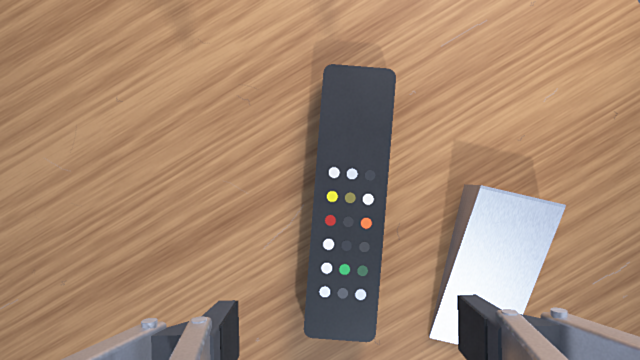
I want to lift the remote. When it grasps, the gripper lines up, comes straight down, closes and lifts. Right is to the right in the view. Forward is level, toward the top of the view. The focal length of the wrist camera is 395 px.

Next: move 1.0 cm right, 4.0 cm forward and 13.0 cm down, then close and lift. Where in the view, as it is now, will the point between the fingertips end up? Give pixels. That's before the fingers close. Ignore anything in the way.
(348, 197)

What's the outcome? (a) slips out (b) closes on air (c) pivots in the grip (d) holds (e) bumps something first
d

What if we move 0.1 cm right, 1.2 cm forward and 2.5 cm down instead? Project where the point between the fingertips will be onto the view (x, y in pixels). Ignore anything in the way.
(345, 275)

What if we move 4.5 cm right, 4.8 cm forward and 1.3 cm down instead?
(456, 196)

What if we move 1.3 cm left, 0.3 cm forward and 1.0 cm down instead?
(314, 306)

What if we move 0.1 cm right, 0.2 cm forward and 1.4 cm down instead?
(349, 307)

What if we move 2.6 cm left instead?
(278, 323)

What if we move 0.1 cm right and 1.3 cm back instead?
(349, 359)

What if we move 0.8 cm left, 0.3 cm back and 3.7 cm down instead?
(325, 301)

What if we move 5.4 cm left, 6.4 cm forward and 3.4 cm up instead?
(169, 147)
